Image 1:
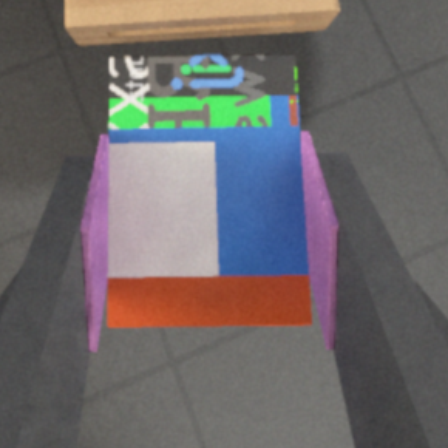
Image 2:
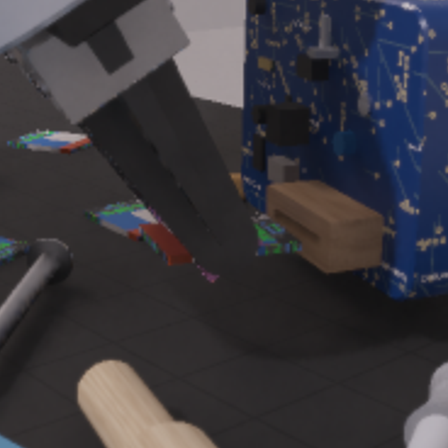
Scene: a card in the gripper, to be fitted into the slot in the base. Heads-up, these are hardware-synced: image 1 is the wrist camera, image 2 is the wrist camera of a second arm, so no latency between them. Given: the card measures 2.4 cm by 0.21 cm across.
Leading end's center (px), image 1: (202, 56)
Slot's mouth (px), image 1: (201, 28)
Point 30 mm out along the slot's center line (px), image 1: (219, 274)
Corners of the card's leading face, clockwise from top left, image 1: (109, 56), (295, 53), (293, 55), (111, 59)
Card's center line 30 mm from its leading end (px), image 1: (208, 306)
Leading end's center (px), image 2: (282, 230)
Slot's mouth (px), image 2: (296, 227)
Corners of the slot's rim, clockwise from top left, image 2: (274, 207), (320, 236), (319, 248), (274, 218)
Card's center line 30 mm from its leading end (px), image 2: (161, 243)
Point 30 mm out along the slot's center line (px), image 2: (177, 240)
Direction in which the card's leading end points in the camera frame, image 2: [0.90, -0.09, 0.43]
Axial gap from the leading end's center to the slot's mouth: 3.6 mm
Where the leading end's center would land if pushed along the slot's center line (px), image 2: (295, 229)
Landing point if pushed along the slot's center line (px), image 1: (200, 29)

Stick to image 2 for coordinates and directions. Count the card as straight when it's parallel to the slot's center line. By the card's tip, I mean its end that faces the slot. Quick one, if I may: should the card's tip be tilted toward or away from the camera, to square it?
Away

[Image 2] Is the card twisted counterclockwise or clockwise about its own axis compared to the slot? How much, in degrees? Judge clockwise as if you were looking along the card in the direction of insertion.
0 deg
